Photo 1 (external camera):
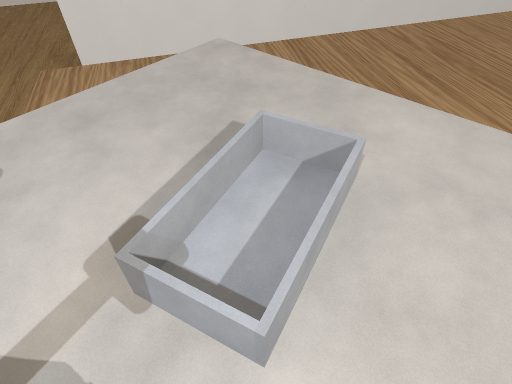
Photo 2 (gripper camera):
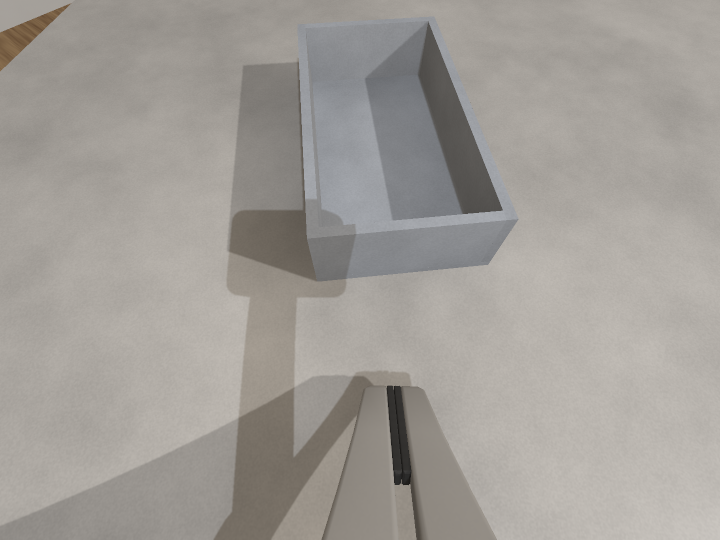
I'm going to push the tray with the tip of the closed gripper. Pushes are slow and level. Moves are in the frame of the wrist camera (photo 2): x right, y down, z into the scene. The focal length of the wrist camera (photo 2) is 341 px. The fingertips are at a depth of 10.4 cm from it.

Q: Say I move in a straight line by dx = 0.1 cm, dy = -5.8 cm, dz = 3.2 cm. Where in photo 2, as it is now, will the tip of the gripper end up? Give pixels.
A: [387, 217]

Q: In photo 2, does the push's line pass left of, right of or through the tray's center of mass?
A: Through it

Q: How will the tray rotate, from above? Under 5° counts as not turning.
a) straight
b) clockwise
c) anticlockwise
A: a

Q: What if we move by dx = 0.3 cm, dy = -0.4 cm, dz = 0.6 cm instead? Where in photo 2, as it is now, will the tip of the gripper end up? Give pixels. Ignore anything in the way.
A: [401, 372]
